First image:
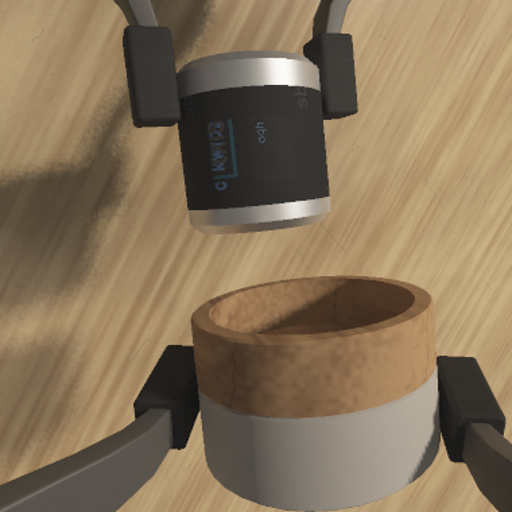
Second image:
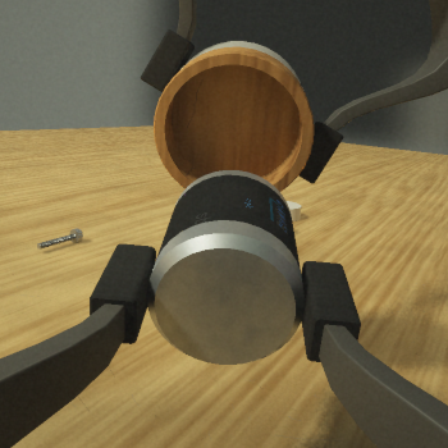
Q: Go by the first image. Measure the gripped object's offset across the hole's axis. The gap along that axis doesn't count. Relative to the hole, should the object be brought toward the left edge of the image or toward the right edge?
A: It should be brought toward the right edge.

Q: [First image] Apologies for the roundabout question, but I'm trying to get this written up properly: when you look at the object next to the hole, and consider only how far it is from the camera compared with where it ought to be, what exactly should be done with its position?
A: Move it closer to the camera
